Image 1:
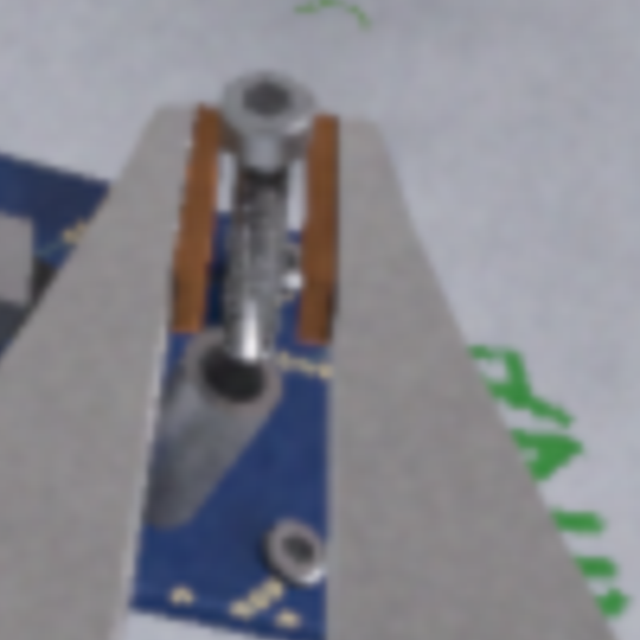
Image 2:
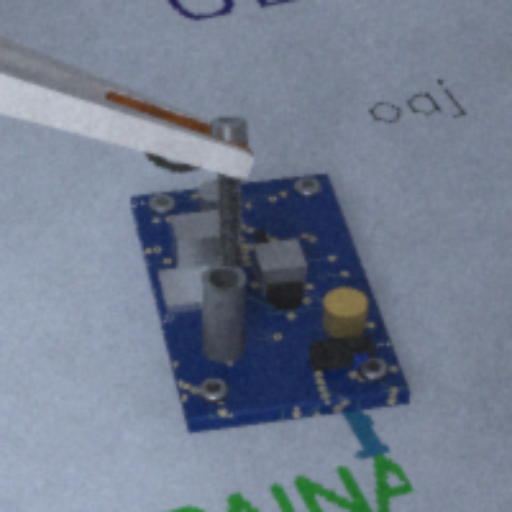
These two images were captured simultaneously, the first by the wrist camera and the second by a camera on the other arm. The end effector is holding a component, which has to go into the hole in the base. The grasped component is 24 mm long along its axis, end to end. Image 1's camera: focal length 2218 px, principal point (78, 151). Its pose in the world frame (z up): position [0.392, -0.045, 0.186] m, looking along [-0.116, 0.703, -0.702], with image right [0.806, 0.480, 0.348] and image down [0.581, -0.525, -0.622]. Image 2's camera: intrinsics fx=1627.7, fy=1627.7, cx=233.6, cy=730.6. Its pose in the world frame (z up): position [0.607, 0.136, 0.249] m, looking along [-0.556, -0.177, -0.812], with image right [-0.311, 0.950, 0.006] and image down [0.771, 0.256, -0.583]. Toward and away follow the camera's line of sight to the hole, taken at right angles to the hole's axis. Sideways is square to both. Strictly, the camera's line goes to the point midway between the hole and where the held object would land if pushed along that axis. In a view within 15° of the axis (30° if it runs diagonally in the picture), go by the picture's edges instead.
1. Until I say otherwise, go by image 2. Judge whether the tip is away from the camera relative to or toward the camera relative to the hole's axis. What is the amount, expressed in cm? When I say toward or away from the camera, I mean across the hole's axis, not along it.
0.0 cm
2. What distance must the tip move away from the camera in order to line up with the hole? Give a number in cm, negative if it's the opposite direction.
0.0
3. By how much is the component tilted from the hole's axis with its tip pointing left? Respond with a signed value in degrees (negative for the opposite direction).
-1
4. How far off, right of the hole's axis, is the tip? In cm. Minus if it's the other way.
0.1
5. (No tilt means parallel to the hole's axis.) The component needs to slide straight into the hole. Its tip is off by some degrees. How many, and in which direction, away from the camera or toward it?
21 degrees, toward the camera.
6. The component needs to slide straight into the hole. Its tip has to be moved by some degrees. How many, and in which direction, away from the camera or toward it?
21 degrees, away from the camera.
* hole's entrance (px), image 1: (233, 372)
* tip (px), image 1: (248, 341)
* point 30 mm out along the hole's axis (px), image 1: (422, 109)
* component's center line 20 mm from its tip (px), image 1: (264, 143)
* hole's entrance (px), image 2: (223, 278)
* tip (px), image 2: (230, 266)
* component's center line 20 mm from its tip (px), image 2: (229, 145)
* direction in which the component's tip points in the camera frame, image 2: [0.01, 0.83, 0.55]
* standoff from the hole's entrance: 0.3 cm
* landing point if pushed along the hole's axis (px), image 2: (230, 278)
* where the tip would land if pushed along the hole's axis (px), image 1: (235, 360)
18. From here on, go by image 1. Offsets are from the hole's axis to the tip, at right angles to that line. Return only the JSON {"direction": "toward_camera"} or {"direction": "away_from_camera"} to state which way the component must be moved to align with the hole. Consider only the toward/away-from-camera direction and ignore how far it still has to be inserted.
{"direction": "toward_camera"}
